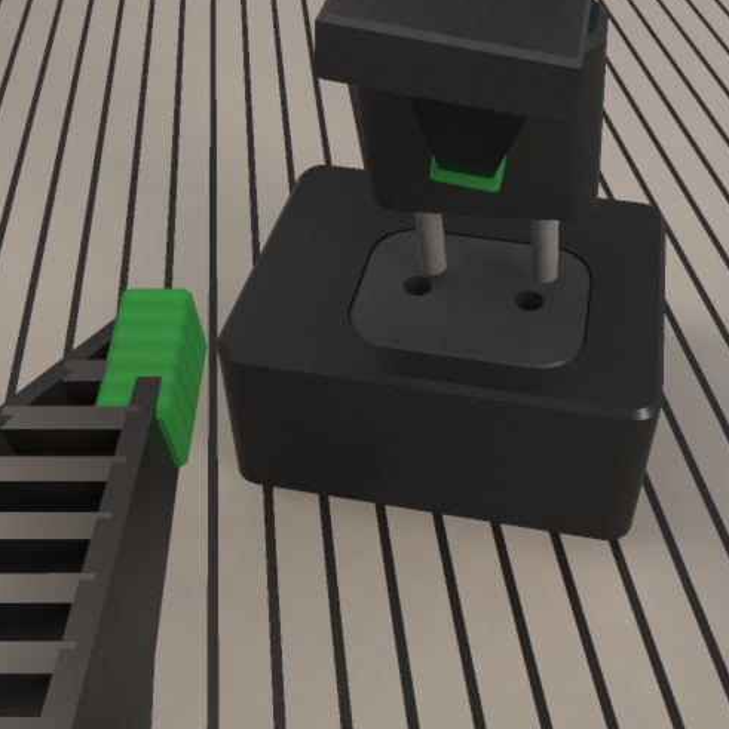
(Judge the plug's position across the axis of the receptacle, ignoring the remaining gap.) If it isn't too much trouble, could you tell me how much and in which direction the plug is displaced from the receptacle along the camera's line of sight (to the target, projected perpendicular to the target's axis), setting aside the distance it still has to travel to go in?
3.2 mm away from the camera
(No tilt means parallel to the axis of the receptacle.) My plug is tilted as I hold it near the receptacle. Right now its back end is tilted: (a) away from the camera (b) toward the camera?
b
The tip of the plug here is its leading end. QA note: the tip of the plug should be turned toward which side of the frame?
Left
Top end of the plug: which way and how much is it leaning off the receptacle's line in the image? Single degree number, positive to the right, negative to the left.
-5.0°
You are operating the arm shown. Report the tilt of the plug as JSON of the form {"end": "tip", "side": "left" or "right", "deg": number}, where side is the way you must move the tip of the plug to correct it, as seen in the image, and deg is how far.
{"end": "tip", "side": "left", "deg": 5.0}
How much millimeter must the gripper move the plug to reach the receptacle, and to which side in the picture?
2.4 mm to the left
